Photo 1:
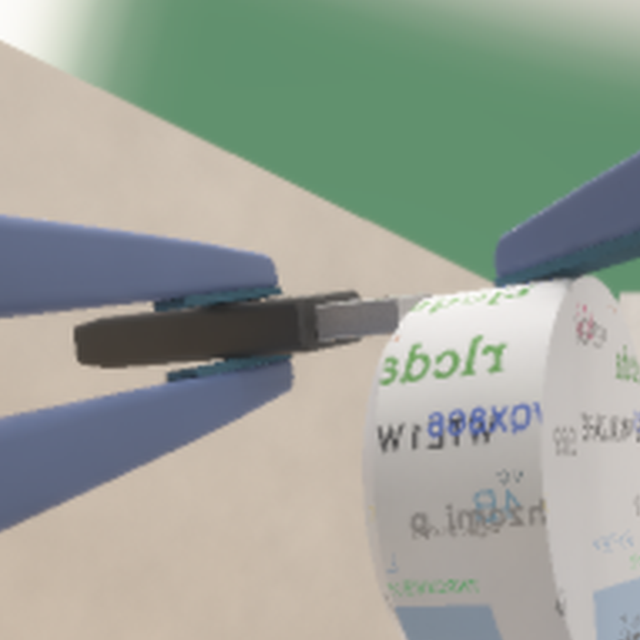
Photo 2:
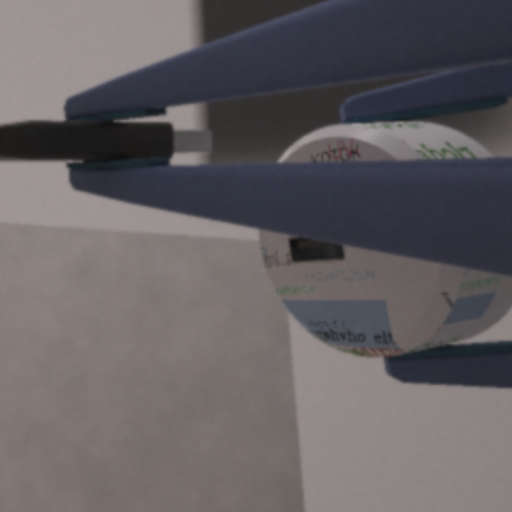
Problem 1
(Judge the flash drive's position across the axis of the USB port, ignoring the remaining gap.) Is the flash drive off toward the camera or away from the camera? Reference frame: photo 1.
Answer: away from the camera
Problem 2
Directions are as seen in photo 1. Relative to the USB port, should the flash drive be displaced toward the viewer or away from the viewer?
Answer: Toward the viewer
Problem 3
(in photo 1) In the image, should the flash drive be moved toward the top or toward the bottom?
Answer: Bottom
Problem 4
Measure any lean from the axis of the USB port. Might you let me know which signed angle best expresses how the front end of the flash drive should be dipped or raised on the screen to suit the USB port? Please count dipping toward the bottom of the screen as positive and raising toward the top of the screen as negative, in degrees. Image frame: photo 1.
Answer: -2°
